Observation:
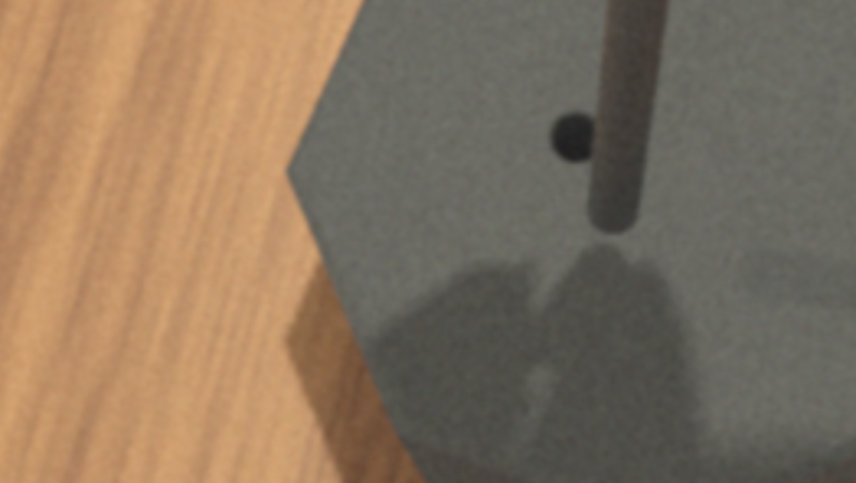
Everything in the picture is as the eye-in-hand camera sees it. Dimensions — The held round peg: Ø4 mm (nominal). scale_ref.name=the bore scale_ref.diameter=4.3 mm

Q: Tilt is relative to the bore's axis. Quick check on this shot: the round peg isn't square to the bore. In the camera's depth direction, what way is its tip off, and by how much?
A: Toward the camera, 9°

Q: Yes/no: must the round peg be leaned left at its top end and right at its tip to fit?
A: yes

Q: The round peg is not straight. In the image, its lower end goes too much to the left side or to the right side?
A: left

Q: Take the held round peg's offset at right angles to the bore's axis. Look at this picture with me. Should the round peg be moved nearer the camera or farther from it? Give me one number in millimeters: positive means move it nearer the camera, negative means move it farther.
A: -9.2 mm

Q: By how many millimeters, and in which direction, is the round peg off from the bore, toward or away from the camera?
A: 9.2 mm toward the camera

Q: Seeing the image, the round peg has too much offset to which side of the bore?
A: The right

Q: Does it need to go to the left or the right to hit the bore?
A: left
